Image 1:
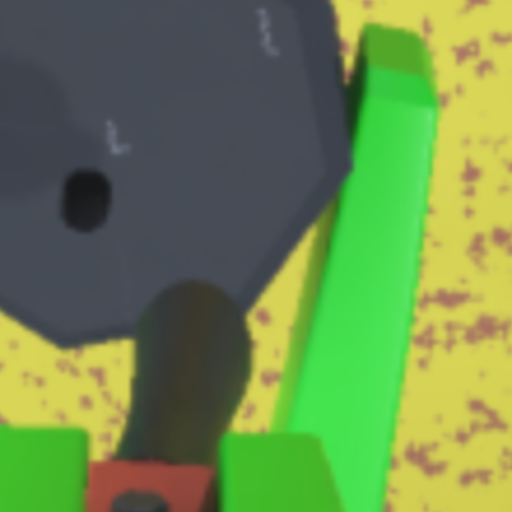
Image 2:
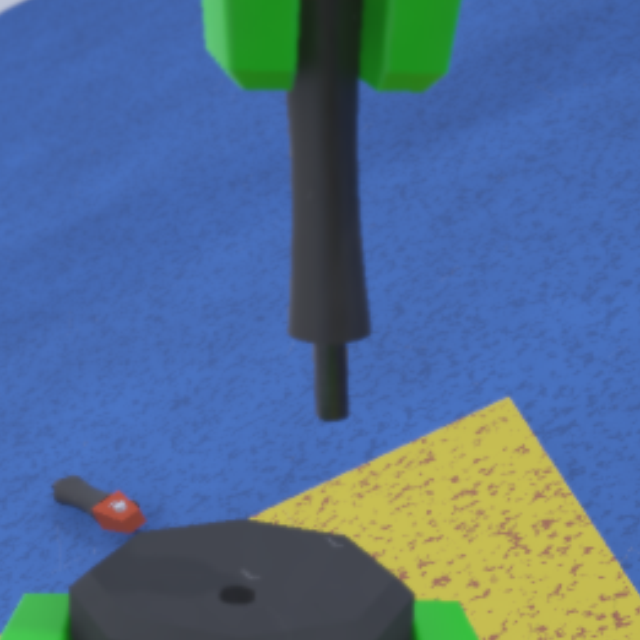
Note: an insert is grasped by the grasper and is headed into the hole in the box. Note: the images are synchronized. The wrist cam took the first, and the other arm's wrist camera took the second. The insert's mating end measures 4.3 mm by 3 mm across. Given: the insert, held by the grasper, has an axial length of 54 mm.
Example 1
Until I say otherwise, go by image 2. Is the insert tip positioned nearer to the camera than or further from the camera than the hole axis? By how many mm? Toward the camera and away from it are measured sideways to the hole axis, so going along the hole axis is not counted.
0 mm
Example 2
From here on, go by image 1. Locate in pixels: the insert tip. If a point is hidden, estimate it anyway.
(203, 314)
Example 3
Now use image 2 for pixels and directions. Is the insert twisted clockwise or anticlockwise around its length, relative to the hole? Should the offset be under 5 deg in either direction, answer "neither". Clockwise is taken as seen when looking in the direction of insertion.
Anticlockwise
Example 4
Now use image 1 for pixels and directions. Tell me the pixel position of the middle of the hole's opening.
(85, 201)
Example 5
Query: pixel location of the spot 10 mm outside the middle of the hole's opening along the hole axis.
(78, 248)
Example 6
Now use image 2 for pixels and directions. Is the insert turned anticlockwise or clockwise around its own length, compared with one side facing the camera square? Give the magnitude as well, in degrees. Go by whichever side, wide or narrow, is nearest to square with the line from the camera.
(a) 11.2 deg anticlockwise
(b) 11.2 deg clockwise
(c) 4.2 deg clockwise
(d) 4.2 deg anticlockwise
a
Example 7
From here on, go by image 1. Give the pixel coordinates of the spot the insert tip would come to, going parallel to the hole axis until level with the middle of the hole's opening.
(206, 221)
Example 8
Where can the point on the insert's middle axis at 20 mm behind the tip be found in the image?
(177, 424)
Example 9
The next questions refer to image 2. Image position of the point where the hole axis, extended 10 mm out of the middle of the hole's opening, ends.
(239, 499)
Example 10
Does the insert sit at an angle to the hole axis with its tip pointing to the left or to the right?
Right
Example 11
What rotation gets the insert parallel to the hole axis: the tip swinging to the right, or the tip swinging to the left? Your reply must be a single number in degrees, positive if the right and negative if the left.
-3.9
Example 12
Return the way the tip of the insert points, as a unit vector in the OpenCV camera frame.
[0.05, 0.91, 0.41]
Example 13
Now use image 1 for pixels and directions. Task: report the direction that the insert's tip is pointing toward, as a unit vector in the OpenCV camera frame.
[0.09, -0.36, 0.93]
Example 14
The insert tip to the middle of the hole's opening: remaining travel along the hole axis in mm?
19 mm
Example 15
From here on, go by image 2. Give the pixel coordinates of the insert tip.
(332, 415)
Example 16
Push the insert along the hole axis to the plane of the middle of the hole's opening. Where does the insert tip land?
(325, 594)
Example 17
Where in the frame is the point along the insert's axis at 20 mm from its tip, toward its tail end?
(325, 201)
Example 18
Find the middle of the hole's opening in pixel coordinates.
(237, 594)
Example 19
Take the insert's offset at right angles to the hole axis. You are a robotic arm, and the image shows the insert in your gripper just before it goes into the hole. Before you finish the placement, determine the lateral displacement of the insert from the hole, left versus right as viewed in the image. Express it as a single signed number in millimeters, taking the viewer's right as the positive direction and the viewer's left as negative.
+9 mm
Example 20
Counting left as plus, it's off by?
-9 mm
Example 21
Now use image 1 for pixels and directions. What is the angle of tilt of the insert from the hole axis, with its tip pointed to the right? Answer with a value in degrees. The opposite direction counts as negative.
3.8
